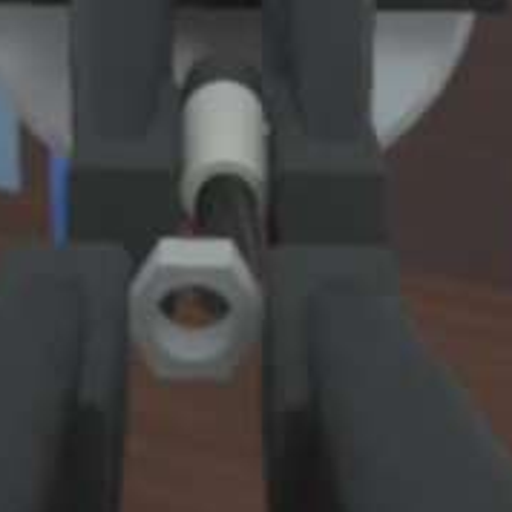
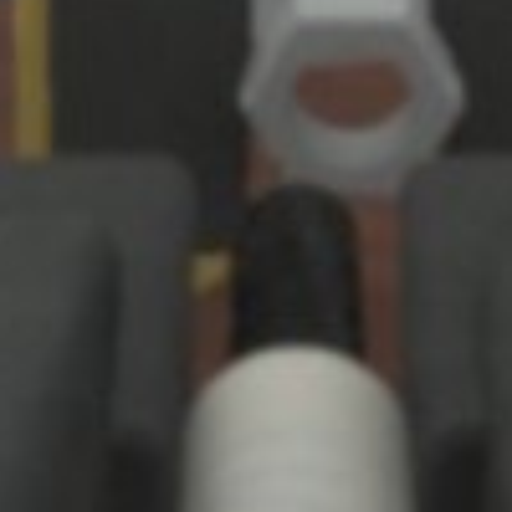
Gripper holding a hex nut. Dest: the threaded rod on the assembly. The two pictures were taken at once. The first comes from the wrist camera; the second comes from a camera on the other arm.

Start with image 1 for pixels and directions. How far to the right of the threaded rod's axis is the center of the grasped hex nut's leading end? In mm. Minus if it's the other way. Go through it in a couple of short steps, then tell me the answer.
Leading end at (195, 293), threaded rod at (227, 288)
Gap along the axis ≈ 8.0 mm
Pushed straight on, it lands at (196, 252)
Its miss has a component of 30.8 px left
Scale that way ≈ 11.69 px/mm
Offset = 30.8 / 11.69 = 2.6 mm
=> -2.6
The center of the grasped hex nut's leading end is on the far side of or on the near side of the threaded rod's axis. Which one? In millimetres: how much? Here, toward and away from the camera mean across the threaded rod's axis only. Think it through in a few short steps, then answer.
Image 1: leading end at (195, 293), threaded rod at (227, 288)
Image 2: leading end at (351, 108), threaded rod at (296, 236)
Let g be the gap along the axis, d the offset away from image 1's camera, and s the offset to the right in image 1
s ≈ -2.6 mm
In image 1 it looks 0.3 mm out along the axis: 0.42 g + 0.91 d + 0.02 s = 0.3
In image 2 it looks 6.3 mm out along the axis: 0.41 g - 0.91 d + 0.02 s = 6.3
Solving: g = 8.1 mm, d = -3.3 mm
=> 3.3 mm to the near side
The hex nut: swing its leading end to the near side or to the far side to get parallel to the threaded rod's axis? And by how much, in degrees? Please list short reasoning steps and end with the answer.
If it were straight, the hex nut would be seen about 25° from end-on
It's seen about 26° from end-on
Its tail end leans 26 - 25 = 1° to the far side, so its leading end points to the near side
=> 1° to the far side
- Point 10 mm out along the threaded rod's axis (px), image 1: (228, 342)
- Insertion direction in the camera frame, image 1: [0.00, -0.26, 0.96]
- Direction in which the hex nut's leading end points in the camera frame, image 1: [0.02, -0.28, 0.96]
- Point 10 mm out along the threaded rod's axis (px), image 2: (296, 154)
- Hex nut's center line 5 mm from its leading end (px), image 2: (351, 73)
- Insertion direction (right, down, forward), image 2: [0.00, 0.25, -0.97]
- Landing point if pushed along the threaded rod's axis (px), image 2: (354, 171)
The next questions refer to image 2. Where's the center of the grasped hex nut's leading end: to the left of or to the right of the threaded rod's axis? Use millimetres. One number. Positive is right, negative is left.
+2.8
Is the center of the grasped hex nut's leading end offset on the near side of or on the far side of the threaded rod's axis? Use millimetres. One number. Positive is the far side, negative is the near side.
-3.2
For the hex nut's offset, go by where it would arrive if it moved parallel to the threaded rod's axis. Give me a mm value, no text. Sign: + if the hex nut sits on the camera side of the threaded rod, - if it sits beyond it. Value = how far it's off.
3.2
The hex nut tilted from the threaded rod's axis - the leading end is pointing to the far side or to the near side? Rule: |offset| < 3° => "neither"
neither
